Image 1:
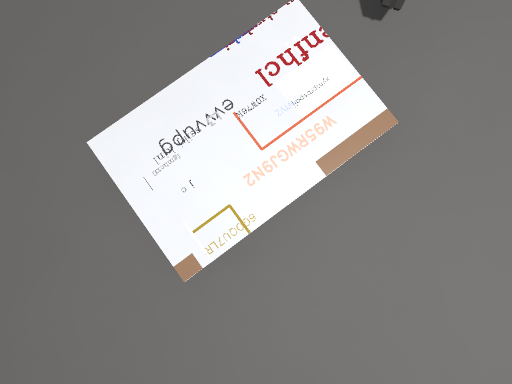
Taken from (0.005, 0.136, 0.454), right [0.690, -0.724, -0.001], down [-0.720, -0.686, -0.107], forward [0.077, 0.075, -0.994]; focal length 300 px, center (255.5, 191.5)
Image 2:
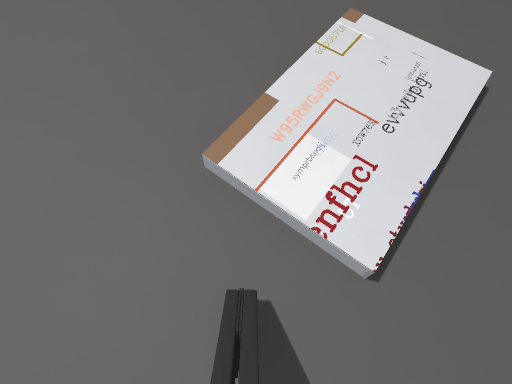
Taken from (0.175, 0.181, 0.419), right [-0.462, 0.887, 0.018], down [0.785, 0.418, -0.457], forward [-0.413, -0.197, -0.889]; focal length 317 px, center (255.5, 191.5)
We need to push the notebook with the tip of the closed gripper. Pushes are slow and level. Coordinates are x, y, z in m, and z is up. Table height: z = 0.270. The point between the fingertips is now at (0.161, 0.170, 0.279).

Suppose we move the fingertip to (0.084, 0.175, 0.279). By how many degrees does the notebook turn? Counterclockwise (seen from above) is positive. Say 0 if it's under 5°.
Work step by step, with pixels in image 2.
The push goes from (241, 307) to (323, 172).
In image 2, it goes mostly up.
The center of mass is at (356, 116).
The push's line passes through the center of mass.
Pushing up, through the center of mass, slides it with almost no turn.
Answer: 0
